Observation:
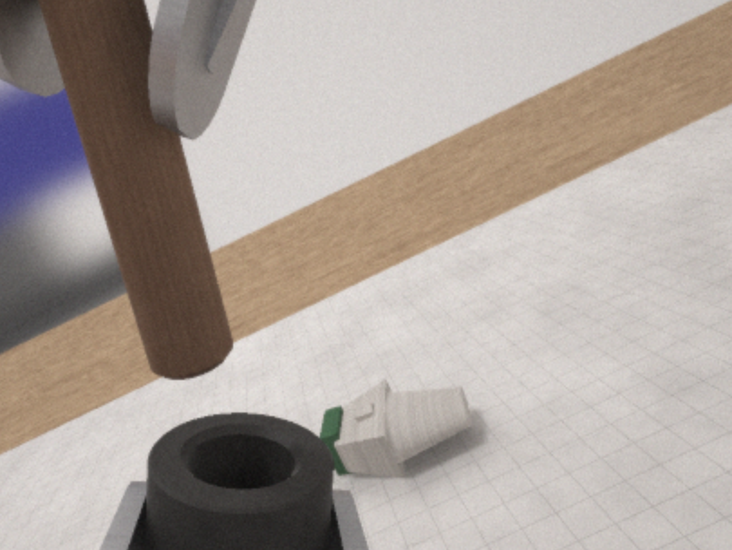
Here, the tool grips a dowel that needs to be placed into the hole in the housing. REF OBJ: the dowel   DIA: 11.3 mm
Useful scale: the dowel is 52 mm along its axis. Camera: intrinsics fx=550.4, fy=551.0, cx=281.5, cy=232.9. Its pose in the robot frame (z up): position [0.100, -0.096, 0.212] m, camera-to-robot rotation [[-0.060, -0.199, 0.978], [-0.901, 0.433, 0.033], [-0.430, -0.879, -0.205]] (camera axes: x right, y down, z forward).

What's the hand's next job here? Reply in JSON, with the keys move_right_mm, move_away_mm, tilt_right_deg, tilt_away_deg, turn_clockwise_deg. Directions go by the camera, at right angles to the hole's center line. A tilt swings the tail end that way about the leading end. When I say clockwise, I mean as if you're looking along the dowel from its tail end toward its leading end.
{"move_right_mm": 6.8, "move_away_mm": -2.6, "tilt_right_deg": 16, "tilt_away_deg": 5, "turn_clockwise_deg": 0}
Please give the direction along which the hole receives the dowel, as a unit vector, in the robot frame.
[-0.07, 0.48, -0.87]
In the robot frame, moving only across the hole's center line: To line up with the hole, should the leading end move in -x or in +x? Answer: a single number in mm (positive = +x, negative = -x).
-2.3
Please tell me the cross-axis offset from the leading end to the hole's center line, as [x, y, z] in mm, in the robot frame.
[-2.3, -6.1, -3.2]
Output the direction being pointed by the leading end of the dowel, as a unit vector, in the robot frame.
[0.03, 0.23, -0.97]
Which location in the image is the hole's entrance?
(242, 452)
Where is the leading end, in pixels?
(194, 362)
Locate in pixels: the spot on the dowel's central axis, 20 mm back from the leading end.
(154, 218)
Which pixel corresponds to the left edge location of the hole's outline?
(188, 452)
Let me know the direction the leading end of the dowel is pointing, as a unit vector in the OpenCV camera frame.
[0.21, 0.95, 0.24]
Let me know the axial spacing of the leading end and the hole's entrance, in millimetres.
11.4
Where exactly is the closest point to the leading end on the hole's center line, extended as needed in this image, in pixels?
(246, 370)
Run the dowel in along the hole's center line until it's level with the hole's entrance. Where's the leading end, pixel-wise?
(191, 442)
